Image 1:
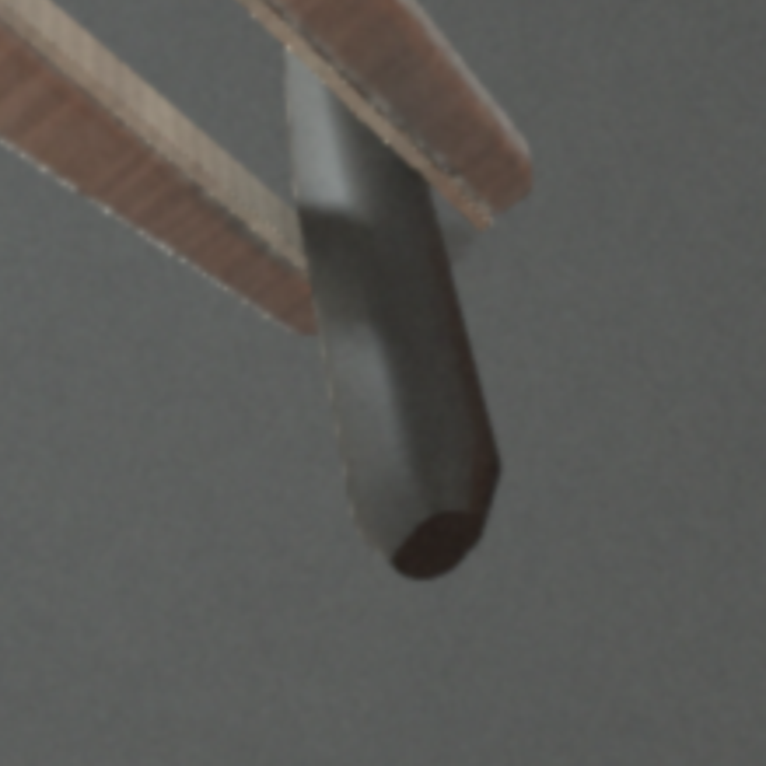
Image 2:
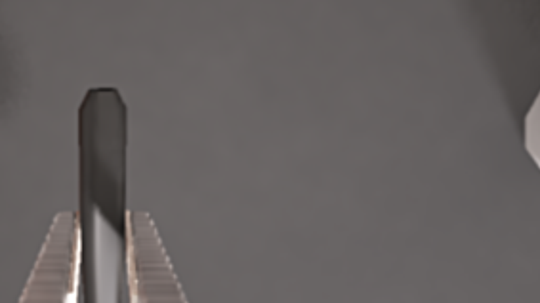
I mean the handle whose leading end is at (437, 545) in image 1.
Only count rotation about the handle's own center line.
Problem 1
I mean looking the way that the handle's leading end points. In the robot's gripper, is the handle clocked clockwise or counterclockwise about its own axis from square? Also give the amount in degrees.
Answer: Clockwise, 19°

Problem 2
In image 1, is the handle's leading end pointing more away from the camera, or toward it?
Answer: Toward

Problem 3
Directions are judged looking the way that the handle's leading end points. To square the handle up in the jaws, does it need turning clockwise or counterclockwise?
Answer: Counterclockwise

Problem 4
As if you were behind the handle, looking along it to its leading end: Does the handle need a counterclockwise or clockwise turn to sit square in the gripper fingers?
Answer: Counterclockwise

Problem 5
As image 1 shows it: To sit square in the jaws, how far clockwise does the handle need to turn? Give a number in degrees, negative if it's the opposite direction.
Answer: 19
